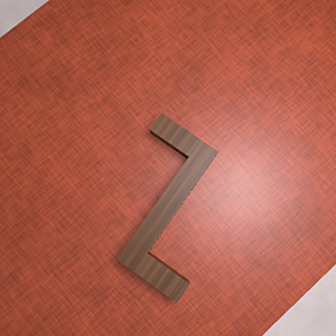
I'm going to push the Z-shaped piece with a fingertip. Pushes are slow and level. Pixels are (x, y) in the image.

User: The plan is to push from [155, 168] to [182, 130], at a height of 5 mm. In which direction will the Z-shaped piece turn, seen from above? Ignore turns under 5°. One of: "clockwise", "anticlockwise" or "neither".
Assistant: clockwise

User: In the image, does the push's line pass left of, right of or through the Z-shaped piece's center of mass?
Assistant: Left of it
